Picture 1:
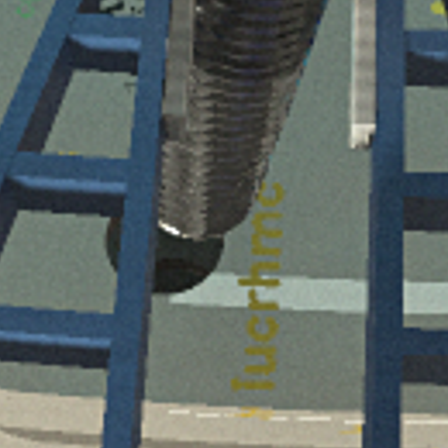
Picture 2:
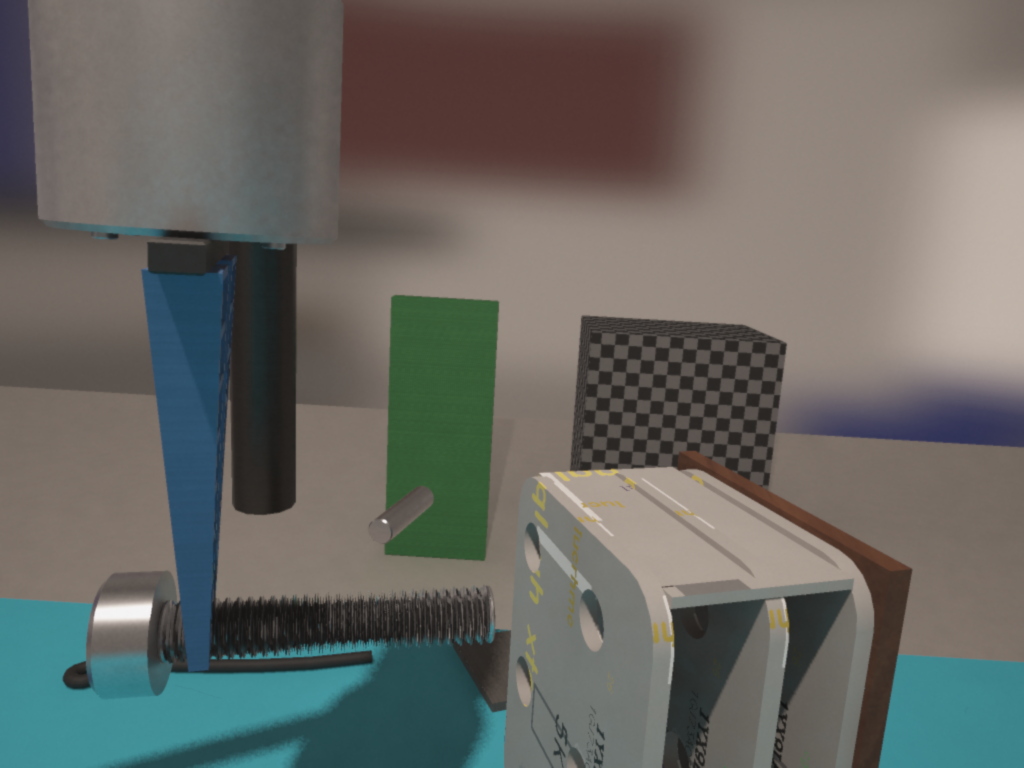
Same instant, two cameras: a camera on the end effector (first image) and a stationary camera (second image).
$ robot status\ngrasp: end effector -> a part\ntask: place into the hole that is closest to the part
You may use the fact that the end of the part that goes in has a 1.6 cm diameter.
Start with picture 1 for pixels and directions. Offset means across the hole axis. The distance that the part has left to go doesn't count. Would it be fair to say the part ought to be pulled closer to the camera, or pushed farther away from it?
pushed

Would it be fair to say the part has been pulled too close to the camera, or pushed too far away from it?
pulled

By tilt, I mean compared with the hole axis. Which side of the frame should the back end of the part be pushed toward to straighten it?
Left

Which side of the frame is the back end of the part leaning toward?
Right
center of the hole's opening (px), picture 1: (164, 239)
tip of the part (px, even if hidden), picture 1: (196, 183)
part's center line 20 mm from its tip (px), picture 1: (213, 119)
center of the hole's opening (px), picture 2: (591, 620)
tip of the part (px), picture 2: (490, 613)
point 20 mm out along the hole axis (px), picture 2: (524, 627)
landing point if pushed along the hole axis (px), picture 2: (584, 604)
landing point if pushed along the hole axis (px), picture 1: (200, 255)
